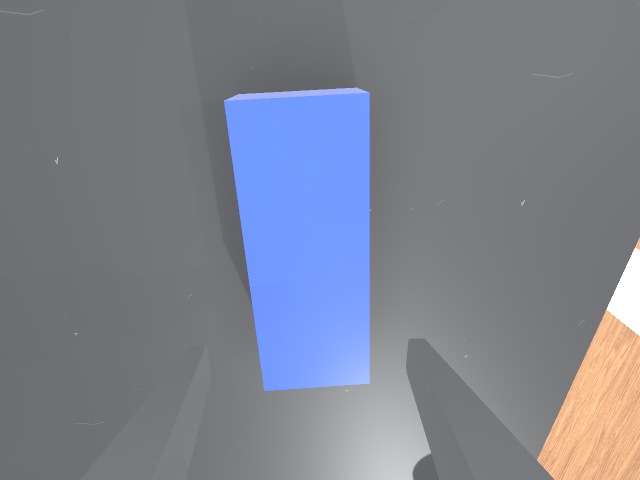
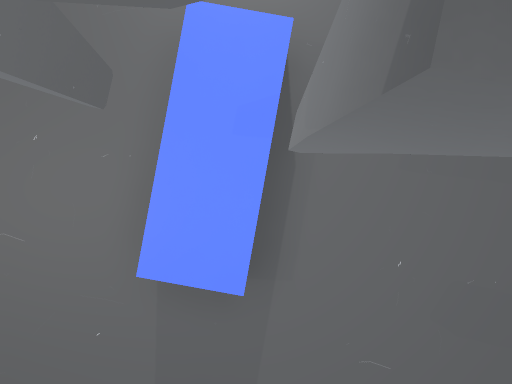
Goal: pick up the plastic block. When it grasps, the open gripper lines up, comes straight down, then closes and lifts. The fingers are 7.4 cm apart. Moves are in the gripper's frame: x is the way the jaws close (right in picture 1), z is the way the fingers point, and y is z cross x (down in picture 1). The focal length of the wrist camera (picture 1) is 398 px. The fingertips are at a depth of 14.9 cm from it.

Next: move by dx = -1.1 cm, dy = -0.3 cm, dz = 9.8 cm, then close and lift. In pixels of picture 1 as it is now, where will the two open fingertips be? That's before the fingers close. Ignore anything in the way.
(225, 245) and (350, 241)

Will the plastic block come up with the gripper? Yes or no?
No
